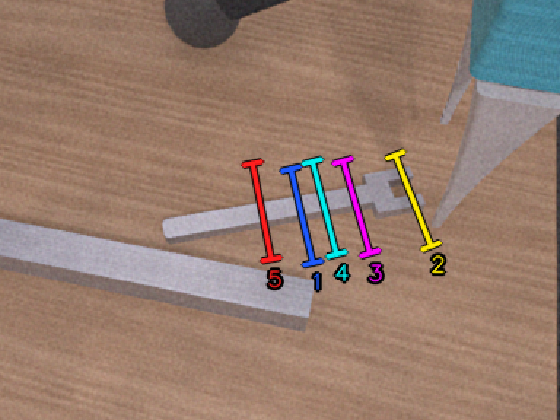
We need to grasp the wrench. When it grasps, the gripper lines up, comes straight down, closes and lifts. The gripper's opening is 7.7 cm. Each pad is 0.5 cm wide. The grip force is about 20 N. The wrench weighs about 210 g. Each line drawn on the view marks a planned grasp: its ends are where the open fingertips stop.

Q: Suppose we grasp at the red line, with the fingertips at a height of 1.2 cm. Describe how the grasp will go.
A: The fingers miss it, and close on air.
